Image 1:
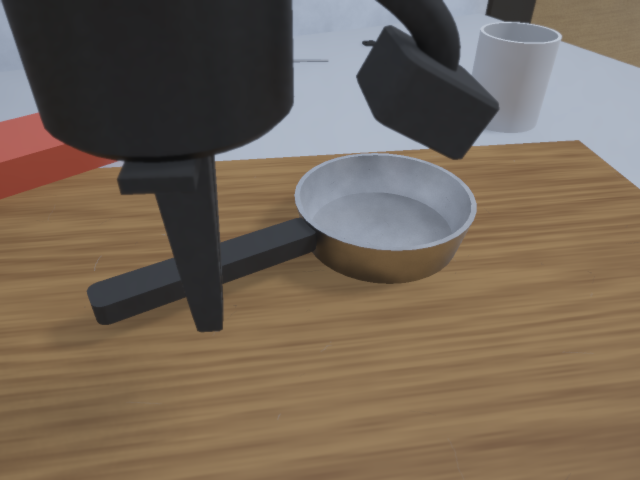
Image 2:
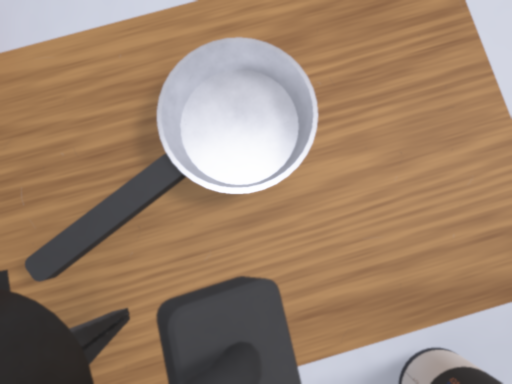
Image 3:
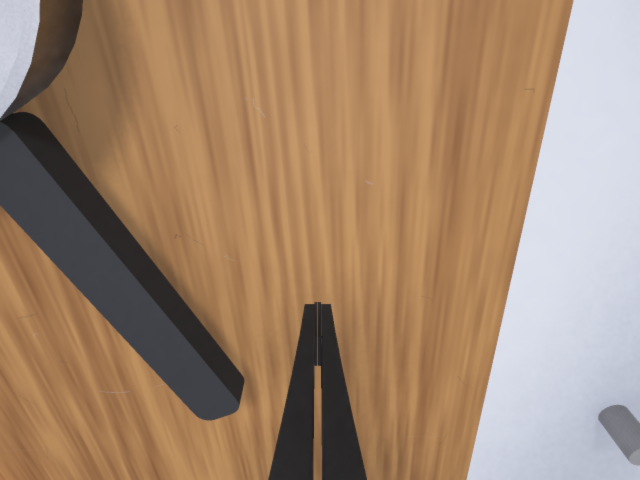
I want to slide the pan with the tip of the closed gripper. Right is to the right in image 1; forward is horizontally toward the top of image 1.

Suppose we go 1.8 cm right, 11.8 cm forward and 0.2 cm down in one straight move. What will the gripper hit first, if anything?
Nothing
